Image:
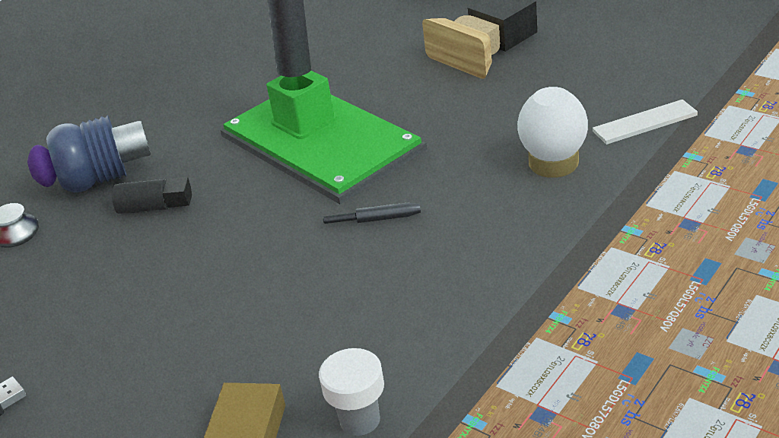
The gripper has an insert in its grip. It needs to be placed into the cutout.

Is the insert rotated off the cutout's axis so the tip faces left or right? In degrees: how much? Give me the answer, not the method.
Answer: 4° left
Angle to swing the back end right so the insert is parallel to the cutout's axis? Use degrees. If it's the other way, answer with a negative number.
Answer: -4
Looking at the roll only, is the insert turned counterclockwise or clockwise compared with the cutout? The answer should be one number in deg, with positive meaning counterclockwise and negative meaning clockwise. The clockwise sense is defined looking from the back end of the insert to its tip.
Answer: -1
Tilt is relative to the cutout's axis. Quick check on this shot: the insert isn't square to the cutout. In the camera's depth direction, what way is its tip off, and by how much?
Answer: Toward the camera, 4°
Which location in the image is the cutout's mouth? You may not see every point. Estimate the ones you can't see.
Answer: (296, 81)
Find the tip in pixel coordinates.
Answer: (294, 69)
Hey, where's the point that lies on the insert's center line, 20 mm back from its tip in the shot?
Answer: (290, 37)
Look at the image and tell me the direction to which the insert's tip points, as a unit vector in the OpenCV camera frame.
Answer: [0.07, 0.84, 0.55]
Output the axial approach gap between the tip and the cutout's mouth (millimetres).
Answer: 7.9
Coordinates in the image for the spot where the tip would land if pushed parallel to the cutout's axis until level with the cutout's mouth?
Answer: (296, 81)
